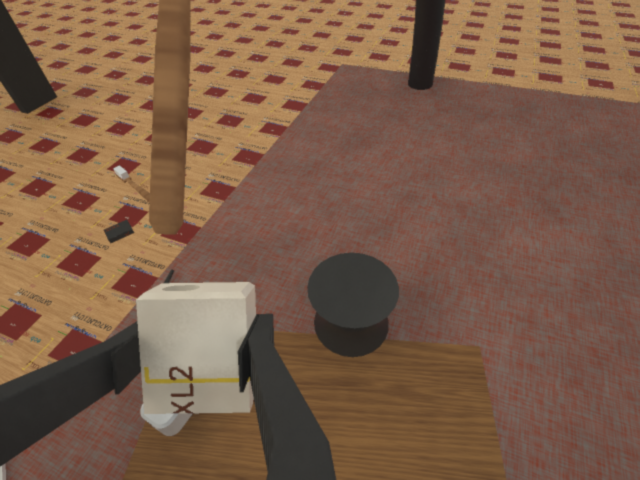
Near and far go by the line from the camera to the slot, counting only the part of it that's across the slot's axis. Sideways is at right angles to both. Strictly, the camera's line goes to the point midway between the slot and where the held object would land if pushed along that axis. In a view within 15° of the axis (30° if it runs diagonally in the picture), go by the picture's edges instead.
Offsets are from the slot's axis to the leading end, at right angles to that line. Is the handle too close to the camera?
No.
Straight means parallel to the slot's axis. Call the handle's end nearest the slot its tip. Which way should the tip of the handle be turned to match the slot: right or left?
Right
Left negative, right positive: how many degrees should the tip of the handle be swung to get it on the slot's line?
5°
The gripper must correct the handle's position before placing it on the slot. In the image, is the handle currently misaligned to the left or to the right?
To the left
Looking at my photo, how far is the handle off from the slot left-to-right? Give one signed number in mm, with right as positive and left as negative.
-4.1 mm
